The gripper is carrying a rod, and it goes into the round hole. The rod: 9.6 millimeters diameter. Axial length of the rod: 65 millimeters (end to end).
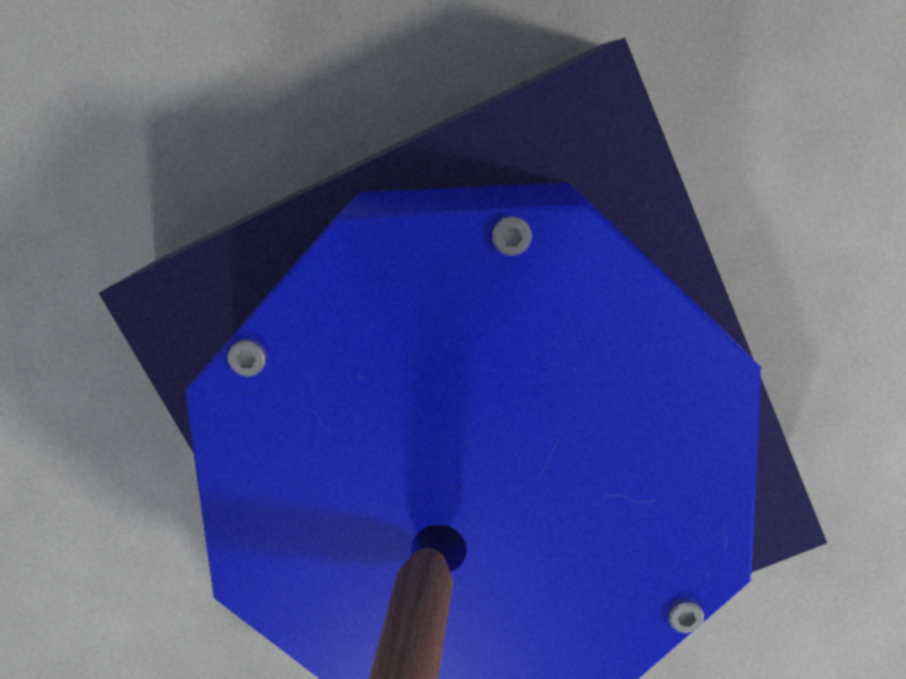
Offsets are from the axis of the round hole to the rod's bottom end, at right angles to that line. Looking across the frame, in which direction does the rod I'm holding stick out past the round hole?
To the left.

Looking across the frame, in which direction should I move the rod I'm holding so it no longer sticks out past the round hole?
To the right.

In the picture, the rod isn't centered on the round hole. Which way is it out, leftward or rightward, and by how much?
Leftward, 1.7 mm

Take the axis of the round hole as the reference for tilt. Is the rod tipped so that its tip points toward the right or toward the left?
Its tip points toward the right.

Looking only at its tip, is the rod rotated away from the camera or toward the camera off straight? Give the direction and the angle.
Toward the camera, 2°

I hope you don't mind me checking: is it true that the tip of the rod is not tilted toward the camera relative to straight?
No
